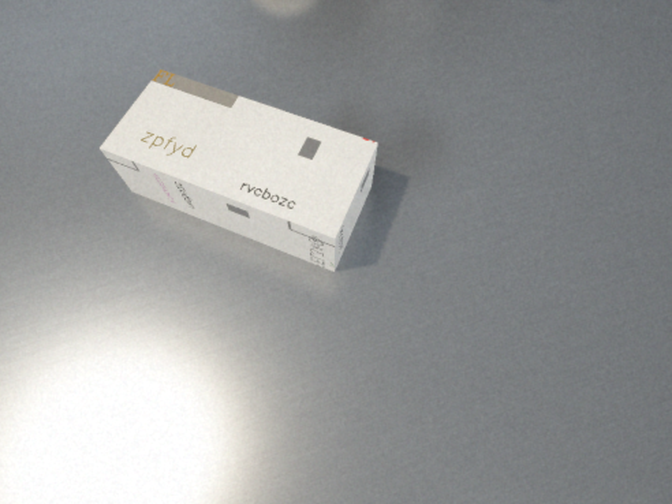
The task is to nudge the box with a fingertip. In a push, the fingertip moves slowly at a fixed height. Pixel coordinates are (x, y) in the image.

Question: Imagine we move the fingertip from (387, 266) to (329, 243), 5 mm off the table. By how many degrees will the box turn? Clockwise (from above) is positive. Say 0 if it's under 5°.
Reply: 0
